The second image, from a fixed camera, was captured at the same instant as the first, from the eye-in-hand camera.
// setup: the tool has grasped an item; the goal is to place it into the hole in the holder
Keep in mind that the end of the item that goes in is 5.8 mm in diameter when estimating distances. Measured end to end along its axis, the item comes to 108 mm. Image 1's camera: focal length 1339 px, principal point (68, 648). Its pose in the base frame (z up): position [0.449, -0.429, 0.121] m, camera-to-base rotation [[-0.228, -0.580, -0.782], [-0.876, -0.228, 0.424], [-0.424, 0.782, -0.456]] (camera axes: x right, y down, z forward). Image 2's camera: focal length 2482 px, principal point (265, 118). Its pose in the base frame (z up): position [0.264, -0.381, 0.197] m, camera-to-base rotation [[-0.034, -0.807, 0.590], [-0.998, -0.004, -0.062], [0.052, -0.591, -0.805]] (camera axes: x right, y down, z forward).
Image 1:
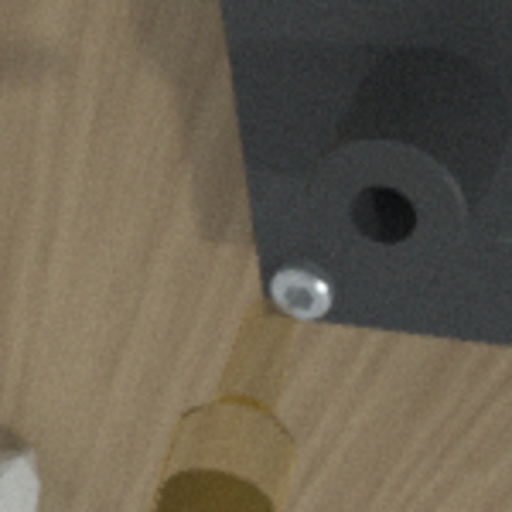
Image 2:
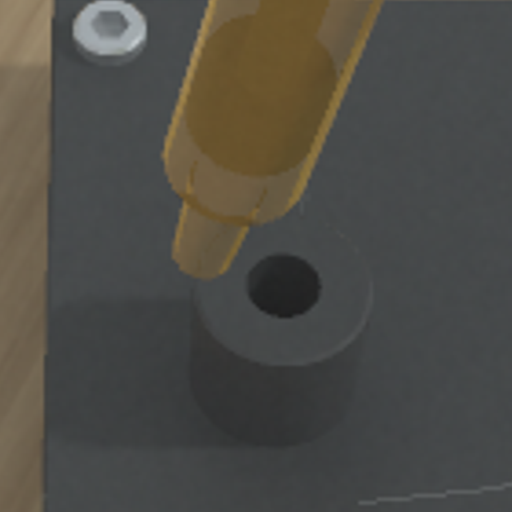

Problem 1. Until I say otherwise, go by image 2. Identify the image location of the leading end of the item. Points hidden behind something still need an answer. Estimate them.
(202, 252)
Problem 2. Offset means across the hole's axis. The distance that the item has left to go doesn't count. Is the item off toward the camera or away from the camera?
toward the camera
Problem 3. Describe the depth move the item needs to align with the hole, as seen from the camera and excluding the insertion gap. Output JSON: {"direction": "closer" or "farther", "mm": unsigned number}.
{"direction": "farther", "mm": 4.2}
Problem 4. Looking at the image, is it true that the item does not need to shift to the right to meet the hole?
No
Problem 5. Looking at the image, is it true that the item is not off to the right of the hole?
Yes
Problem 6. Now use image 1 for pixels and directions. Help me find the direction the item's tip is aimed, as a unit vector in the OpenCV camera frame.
[0.28, -0.86, 0.43]
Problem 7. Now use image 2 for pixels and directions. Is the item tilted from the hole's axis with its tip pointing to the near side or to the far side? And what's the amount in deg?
5° to the far side
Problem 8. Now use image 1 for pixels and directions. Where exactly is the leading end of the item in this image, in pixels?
(271, 316)
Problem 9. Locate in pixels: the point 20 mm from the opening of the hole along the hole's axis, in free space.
(305, 370)
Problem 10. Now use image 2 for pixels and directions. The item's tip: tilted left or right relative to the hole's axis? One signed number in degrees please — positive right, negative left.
-8
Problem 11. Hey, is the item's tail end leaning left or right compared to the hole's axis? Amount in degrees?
8° right
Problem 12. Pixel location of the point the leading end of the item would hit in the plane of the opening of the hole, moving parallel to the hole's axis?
(198, 323)
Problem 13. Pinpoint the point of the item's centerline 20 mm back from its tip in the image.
(250, 122)
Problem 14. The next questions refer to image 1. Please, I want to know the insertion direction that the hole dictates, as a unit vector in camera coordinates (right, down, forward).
[0.42, -0.78, 0.46]
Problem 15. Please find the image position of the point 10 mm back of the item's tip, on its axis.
(246, 403)
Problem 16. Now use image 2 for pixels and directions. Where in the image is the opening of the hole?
(283, 285)
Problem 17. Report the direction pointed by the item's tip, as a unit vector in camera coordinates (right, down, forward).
[-0.19, 0.50, 0.84]
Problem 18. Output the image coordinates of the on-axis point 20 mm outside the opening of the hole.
(298, 143)
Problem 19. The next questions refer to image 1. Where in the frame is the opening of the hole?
(383, 215)
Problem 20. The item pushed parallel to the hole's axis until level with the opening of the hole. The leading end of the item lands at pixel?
(311, 240)
